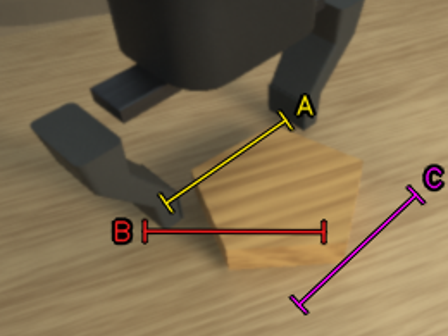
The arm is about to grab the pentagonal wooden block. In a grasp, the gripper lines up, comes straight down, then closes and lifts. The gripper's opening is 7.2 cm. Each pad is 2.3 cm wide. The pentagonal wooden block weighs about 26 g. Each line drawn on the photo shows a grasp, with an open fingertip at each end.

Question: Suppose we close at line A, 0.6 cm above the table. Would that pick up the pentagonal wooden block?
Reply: Yes
